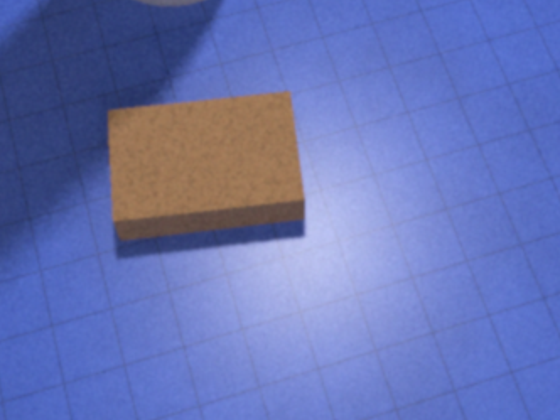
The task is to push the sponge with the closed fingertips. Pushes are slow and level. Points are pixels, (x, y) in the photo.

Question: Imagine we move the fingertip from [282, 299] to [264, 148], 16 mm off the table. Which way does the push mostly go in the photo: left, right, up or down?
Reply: up

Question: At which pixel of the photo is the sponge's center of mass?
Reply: [206, 165]

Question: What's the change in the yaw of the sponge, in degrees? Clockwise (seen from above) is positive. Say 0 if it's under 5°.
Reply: -33
